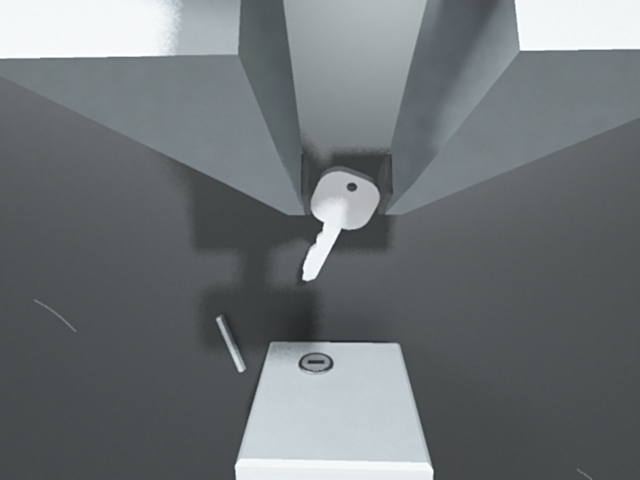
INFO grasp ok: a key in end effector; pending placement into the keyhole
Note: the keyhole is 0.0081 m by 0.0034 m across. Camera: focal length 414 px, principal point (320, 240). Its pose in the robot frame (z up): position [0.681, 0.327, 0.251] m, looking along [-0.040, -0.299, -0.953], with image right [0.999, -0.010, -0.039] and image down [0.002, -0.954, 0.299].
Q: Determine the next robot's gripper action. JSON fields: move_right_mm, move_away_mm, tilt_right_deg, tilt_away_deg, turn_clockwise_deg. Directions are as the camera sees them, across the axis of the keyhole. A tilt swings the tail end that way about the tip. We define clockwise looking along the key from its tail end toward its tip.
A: {"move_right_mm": 4.2, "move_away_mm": 2.5, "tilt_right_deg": -20, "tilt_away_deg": 25, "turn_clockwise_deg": 1}
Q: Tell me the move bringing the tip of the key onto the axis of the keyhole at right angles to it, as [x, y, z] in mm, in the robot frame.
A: [4.0, 0.0, -2.8]
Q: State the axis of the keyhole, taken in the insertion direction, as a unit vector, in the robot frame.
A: [0.00, -1.00, 0.00]
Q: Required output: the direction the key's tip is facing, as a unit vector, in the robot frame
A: [-0.37, -0.85, -0.37]
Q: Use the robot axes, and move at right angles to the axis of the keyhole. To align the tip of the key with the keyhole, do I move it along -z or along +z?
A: -z
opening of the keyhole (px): (316, 362)
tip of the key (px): (305, 277)
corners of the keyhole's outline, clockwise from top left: (307, 359), (324, 360), (324, 364), (307, 364)
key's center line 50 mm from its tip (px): (349, 190)
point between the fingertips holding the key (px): (344, 196)
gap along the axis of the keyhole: 45.3 mm
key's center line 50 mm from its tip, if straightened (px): (302, 164)
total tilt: 31 deg
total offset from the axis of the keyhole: 4.9 mm
